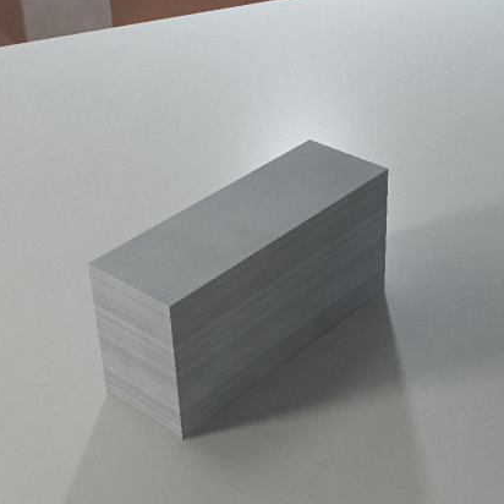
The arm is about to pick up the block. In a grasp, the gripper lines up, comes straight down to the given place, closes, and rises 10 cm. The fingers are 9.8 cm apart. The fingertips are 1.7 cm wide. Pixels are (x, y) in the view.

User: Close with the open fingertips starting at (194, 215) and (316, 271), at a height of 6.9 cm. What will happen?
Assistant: It's held firmly, and lifts cleanly.
